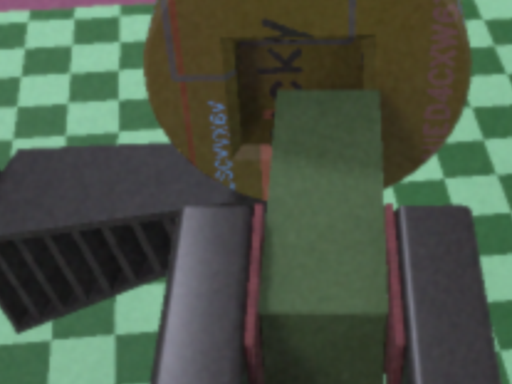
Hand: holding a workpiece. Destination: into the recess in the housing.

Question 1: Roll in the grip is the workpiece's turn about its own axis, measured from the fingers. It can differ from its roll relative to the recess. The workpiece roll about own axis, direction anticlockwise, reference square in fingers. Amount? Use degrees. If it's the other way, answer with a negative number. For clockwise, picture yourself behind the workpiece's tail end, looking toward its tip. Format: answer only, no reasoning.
0
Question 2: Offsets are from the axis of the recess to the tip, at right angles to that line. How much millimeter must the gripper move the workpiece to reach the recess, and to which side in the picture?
5 mm to the left
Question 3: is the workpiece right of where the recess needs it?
yes
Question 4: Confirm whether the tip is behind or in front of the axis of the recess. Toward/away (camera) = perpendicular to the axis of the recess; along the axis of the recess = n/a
behind
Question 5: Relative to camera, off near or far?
Far
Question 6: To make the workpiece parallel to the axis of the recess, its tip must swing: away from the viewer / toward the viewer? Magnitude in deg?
away, 1°
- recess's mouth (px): (299,101)
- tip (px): (328,129)
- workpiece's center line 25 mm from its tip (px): (326,221)
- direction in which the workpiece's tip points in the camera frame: [0.03, -0.72, 0.69]
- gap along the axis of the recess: 2 mm
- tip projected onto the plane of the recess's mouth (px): (328,122)
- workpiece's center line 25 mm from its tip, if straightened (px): (328,218)
